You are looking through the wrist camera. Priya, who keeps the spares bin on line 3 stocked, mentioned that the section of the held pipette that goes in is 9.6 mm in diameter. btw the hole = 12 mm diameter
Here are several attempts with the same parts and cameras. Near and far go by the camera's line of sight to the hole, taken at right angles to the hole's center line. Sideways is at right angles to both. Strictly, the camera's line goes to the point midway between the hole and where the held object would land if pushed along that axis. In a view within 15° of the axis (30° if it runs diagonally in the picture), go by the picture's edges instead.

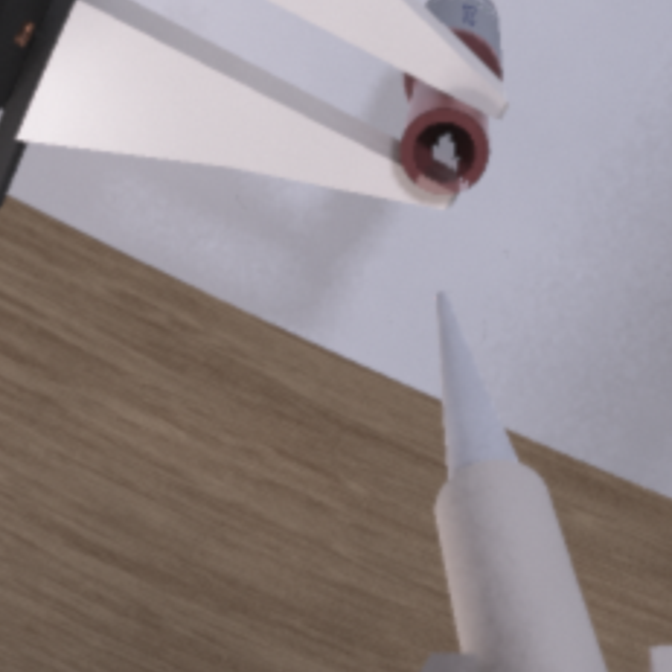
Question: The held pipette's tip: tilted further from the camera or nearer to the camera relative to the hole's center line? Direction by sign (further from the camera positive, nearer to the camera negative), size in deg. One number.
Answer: -4
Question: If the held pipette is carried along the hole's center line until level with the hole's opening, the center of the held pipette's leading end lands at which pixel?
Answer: (448, 206)
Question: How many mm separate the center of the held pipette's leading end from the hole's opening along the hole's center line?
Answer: 46 mm

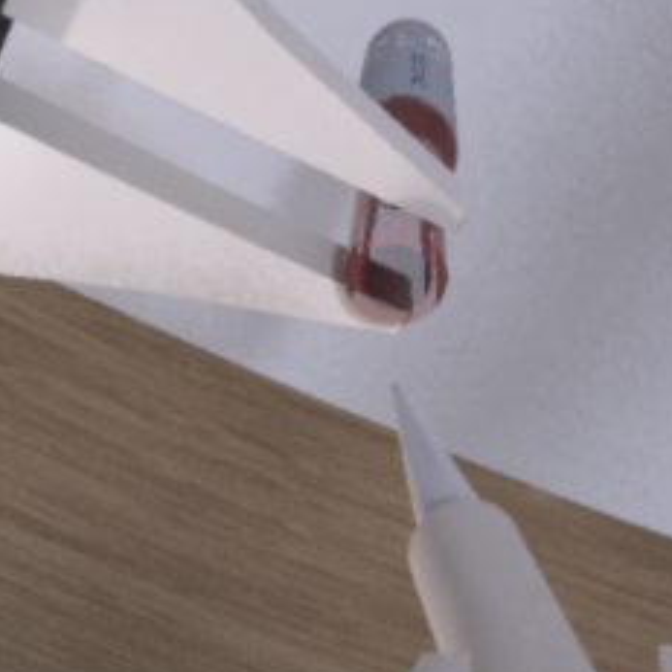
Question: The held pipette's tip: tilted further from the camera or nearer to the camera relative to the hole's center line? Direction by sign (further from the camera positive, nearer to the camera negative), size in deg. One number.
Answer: 8
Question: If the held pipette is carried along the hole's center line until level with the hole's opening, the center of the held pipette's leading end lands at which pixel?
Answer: (396, 355)
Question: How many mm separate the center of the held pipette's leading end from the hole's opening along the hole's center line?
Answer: 11 mm

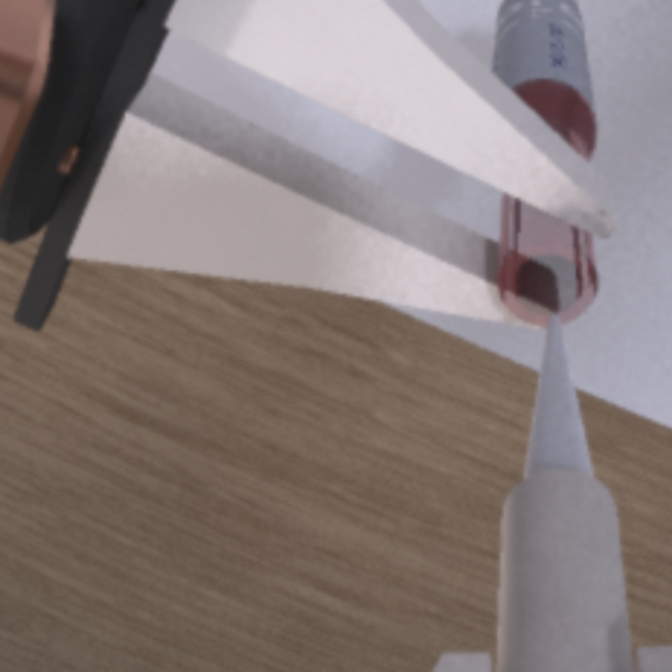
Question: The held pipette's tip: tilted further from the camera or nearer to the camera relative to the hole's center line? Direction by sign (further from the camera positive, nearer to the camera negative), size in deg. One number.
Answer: 6
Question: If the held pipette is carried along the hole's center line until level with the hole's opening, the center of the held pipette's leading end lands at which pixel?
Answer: (551, 271)
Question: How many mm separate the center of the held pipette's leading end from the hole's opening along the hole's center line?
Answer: 16 mm

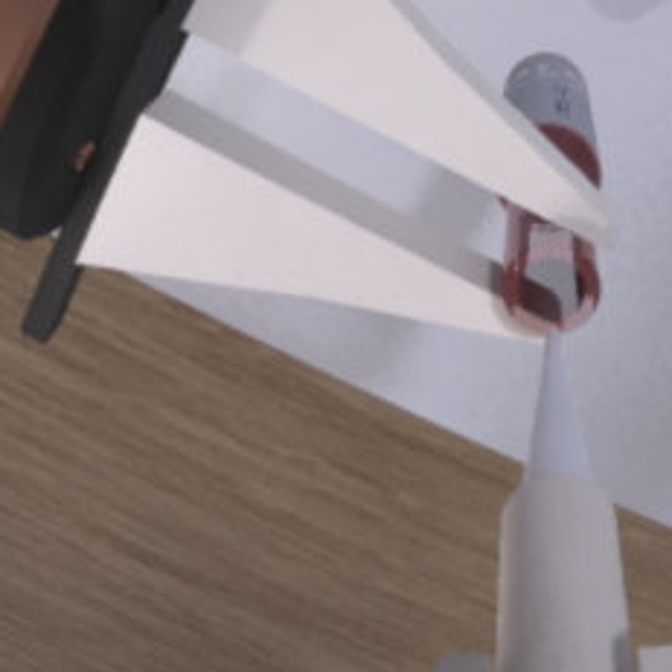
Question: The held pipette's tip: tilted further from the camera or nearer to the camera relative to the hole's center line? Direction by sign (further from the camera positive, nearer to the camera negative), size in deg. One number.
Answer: 0
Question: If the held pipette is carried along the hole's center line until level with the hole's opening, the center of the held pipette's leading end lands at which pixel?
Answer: (551, 290)
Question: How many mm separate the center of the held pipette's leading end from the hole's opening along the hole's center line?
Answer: 18 mm

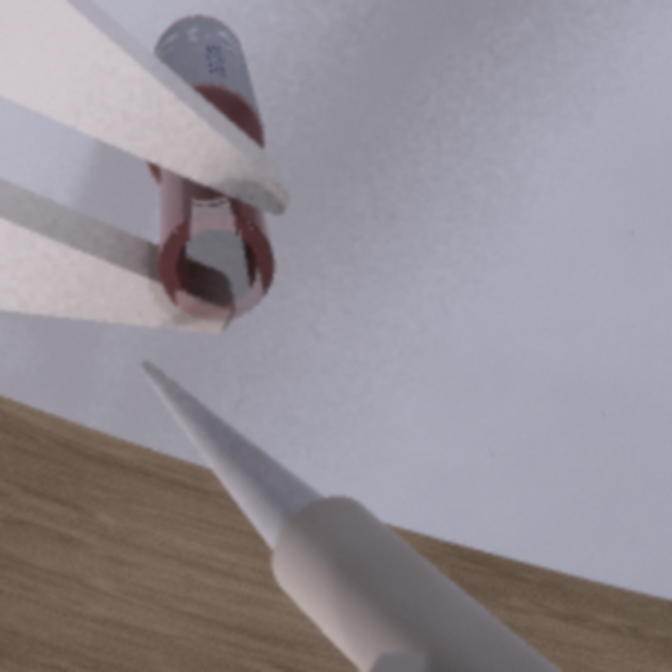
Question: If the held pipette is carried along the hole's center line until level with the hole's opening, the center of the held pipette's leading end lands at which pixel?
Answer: (146, 364)
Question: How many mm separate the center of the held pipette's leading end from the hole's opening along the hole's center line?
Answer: 0 mm

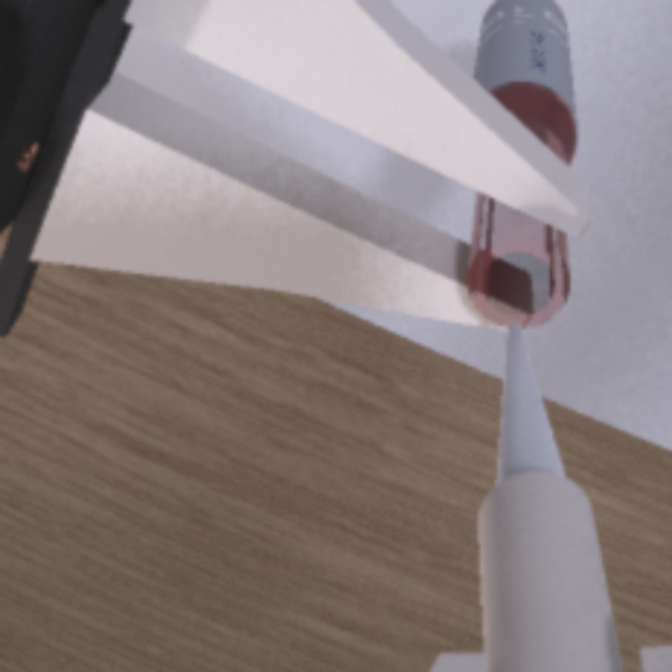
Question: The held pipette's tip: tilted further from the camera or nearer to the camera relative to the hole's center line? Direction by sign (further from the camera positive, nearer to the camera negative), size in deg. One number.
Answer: 5
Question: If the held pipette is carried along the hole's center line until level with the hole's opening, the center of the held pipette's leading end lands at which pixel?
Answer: (514, 295)
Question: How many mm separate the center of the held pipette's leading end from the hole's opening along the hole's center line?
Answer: 10 mm

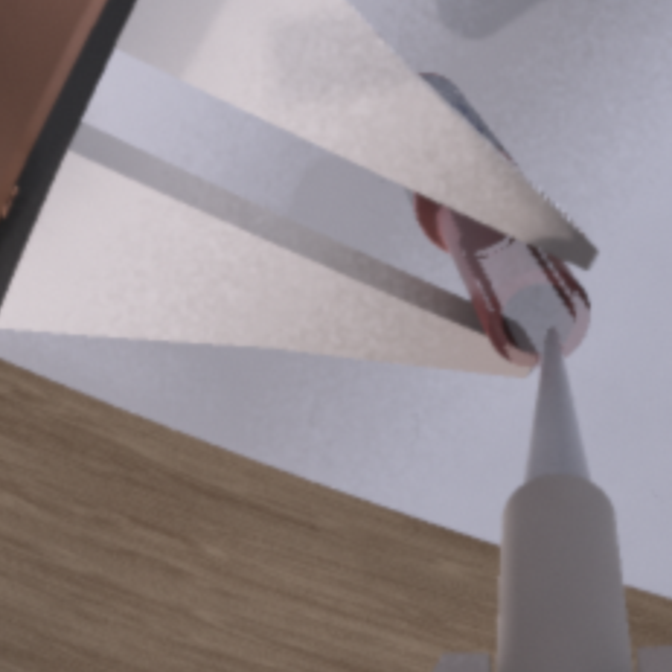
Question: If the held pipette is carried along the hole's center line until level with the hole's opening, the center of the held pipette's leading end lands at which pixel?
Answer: (551, 330)
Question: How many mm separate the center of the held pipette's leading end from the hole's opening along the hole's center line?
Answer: 1 mm

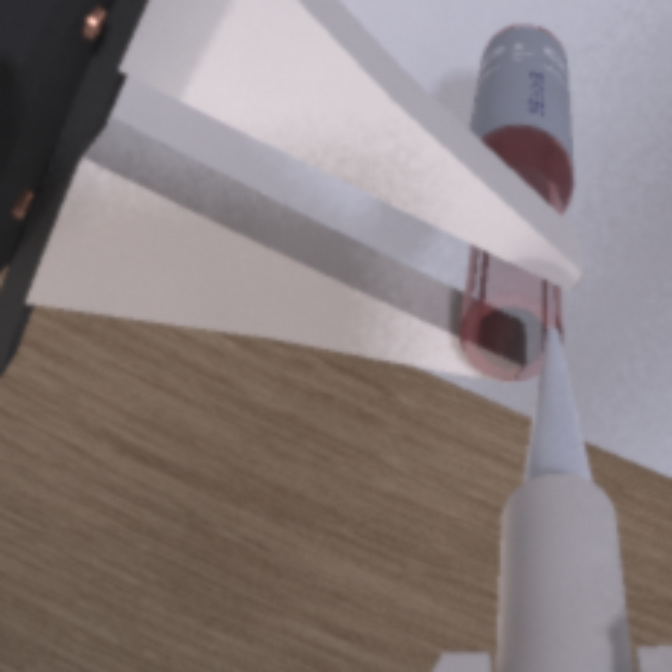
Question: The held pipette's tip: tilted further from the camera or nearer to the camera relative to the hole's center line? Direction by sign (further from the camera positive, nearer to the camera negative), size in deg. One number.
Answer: 6
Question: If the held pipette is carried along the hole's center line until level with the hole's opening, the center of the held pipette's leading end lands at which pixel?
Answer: (552, 311)
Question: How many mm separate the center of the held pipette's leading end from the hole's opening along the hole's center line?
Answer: 7 mm
